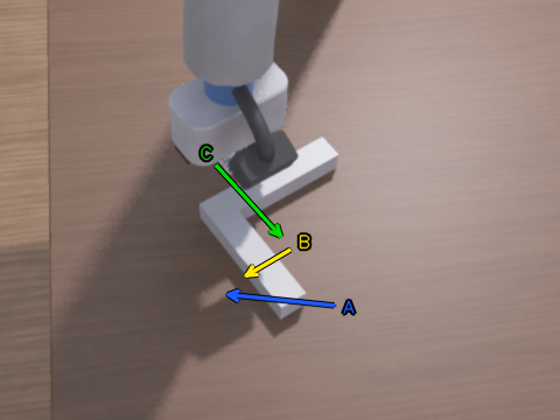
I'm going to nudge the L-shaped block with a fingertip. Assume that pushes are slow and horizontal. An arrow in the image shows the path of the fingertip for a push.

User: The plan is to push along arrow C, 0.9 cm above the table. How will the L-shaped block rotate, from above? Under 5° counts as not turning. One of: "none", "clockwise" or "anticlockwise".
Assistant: none
